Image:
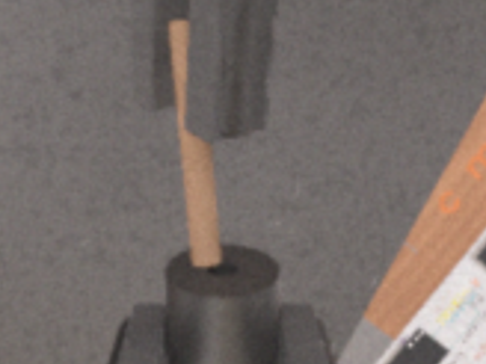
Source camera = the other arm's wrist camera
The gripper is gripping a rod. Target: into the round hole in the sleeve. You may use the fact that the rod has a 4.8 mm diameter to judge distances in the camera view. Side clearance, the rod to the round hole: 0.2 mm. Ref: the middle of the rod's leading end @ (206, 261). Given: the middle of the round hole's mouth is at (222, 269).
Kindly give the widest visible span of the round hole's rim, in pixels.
31 px
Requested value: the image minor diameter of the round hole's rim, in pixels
15 px
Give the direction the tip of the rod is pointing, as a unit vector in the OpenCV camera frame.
[0.09, 0.97, 0.24]
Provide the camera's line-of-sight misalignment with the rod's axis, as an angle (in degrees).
72°
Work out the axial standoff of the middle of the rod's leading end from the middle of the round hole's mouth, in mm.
0.6 mm
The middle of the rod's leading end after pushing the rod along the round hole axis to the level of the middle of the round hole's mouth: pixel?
(206, 264)
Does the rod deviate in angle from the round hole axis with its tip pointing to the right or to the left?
right
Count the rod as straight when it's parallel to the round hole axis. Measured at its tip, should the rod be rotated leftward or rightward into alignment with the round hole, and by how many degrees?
Leftward, 4°
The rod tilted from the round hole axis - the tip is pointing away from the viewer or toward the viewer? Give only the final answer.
toward
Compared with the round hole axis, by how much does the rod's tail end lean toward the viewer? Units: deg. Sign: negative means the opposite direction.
-9
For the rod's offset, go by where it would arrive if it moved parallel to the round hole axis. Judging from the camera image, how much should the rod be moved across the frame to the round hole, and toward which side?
2.6 mm toward the right
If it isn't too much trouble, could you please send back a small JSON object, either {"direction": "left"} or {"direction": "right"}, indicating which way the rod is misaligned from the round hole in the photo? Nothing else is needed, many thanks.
{"direction": "left"}
